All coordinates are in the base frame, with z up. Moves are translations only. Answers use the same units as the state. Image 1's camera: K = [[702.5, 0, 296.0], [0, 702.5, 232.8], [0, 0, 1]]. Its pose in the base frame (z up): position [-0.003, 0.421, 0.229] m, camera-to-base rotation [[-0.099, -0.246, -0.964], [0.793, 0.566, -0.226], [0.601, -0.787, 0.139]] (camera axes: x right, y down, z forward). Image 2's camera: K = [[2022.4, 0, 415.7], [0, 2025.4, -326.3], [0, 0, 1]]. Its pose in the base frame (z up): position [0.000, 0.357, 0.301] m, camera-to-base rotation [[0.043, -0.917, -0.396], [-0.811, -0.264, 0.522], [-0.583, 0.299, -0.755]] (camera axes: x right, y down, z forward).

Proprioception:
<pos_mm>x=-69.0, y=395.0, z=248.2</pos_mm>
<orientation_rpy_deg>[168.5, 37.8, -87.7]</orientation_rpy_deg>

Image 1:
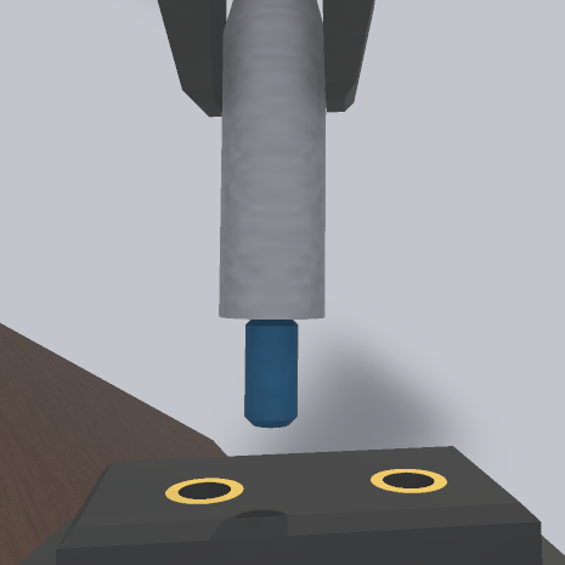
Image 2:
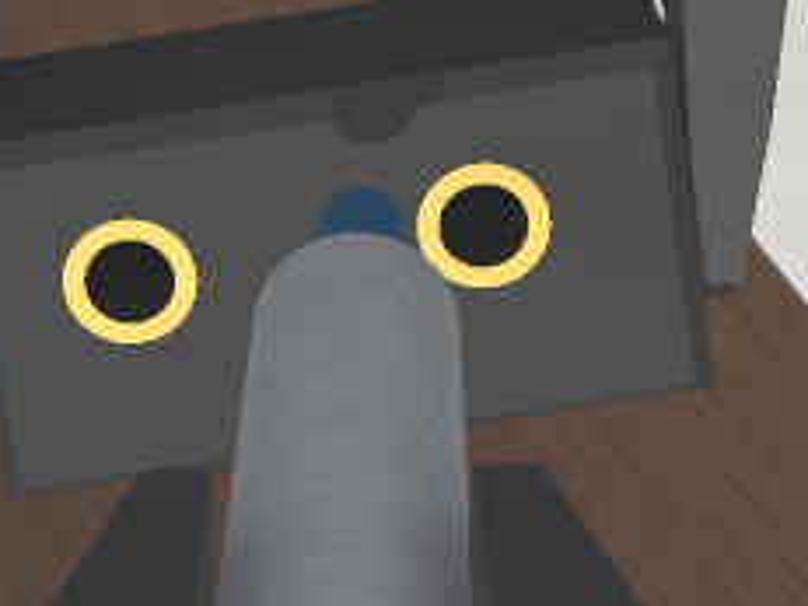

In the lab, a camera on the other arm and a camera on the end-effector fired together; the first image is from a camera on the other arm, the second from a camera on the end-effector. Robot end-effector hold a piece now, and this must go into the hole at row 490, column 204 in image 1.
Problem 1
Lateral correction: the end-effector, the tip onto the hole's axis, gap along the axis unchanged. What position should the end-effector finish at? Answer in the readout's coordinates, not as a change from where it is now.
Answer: x=-72.8, y=388.1, z=244.1
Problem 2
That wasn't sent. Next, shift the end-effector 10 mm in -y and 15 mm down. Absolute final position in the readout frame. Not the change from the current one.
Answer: x=-69.0, y=385.0, z=233.2
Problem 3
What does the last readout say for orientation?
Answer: [168.5, 37.8, -87.7]
